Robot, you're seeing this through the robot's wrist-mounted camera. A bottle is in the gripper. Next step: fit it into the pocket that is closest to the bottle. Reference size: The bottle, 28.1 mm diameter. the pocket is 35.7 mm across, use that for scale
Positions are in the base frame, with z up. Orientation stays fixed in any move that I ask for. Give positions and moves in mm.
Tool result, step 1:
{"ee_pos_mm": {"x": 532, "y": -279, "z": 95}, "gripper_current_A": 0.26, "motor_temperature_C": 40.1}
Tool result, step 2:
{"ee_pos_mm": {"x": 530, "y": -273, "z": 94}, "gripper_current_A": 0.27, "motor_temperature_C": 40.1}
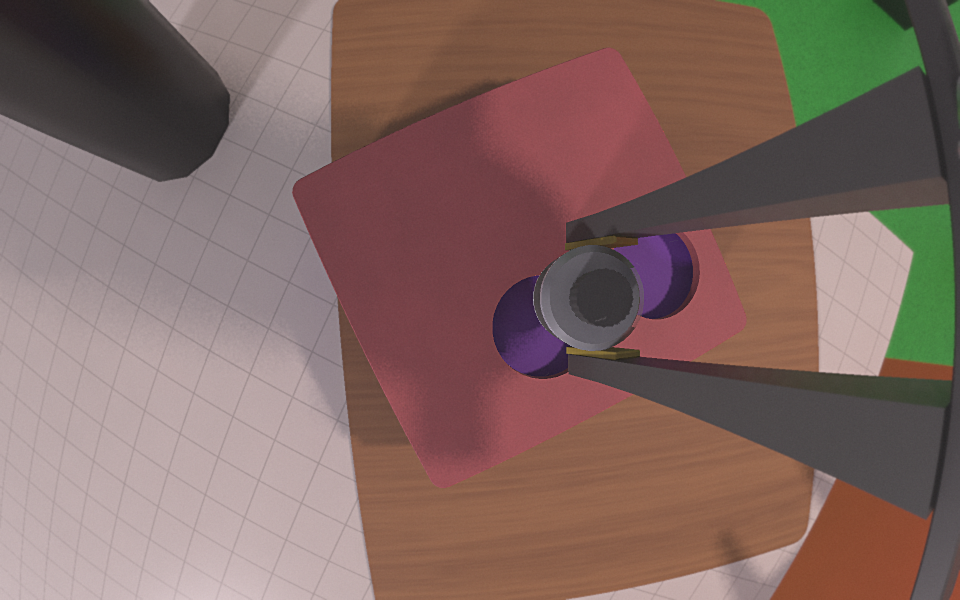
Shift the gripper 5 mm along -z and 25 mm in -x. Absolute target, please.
{"x": 505, "y": -273, "z": 89}
